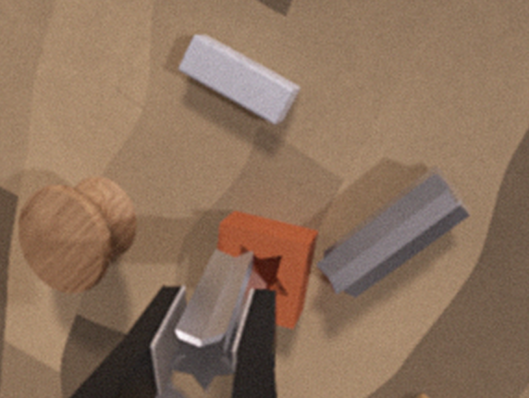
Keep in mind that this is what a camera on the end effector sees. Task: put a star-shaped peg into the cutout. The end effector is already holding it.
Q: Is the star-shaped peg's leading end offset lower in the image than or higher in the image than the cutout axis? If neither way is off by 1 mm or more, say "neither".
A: Higher
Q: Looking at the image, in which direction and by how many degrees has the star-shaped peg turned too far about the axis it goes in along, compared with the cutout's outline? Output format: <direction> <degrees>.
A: counterclockwise 8.6
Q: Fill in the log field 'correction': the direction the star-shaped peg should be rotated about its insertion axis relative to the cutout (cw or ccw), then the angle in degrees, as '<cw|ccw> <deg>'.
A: cw 8.6
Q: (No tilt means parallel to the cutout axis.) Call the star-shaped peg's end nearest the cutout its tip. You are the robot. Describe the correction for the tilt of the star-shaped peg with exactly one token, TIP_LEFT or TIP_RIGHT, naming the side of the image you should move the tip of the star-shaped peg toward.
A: TIP_RIGHT
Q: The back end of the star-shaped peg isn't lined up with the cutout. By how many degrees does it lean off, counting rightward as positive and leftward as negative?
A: +10.6°
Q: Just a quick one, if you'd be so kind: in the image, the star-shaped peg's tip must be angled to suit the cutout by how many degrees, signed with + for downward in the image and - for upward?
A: +2.1°
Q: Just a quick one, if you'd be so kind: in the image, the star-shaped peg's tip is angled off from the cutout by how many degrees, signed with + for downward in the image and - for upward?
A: -2.1°
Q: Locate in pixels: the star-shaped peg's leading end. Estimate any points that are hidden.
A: (236, 272)
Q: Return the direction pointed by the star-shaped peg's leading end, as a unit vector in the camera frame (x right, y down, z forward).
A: [0.02, -0.47, 0.88]
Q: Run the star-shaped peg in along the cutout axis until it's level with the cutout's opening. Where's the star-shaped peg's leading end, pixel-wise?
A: (250, 257)
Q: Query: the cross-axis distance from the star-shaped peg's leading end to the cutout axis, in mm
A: 8
